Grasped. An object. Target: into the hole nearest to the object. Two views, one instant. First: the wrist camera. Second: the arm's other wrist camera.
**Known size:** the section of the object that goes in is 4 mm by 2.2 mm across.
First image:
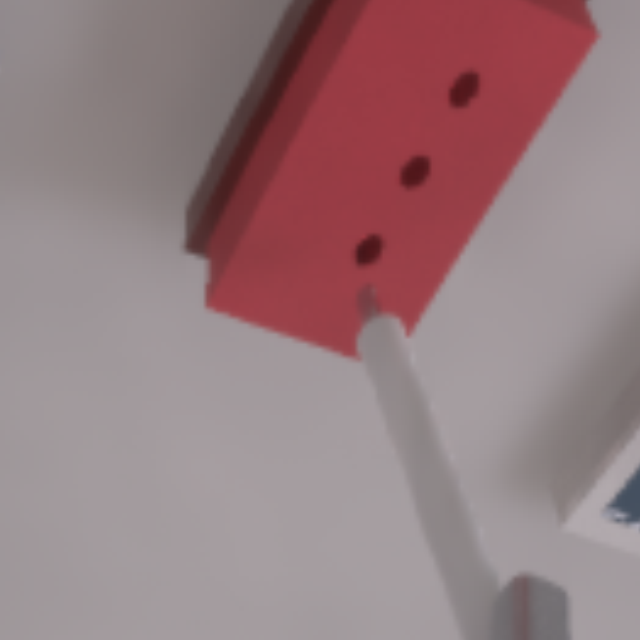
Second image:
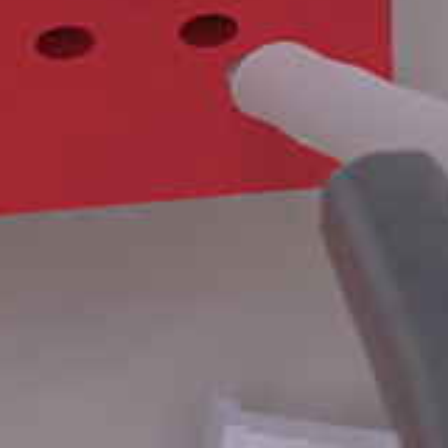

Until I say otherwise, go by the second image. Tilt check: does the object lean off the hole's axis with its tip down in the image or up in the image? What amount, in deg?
13° down

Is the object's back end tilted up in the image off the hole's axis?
Yes

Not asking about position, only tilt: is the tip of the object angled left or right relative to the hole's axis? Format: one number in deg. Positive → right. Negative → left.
-2

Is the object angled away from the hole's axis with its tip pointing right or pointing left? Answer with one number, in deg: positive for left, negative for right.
2

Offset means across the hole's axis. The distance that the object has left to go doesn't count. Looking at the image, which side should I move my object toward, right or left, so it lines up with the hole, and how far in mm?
Left, 1 mm

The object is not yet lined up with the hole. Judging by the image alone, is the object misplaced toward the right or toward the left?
Toward the right

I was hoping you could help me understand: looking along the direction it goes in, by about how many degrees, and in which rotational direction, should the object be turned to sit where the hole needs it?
17° clockwise

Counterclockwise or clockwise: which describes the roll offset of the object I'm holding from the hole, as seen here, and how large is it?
Counterclockwise, 17°.

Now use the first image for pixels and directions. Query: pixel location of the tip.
(364, 297)

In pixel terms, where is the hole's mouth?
(368, 251)

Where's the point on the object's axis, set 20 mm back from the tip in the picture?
(414, 430)

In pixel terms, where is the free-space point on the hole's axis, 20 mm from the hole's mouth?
(382, 358)

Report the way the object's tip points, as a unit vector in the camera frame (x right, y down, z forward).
[-0.31, -0.77, 0.56]

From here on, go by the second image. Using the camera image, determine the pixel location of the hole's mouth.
(209, 31)

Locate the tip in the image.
(250, 68)

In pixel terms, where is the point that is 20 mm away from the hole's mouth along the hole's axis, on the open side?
(273, 131)

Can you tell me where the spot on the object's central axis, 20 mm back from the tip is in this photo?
(336, 108)

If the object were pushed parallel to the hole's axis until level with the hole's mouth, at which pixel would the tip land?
(227, 34)

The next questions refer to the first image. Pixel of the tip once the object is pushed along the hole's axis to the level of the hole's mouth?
(360, 260)

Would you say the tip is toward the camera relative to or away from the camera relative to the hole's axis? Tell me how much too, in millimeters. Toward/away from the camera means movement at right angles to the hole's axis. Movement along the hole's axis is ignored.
1 mm away

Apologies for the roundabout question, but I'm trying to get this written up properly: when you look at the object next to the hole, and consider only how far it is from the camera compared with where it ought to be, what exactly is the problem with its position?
It's too far from the camera
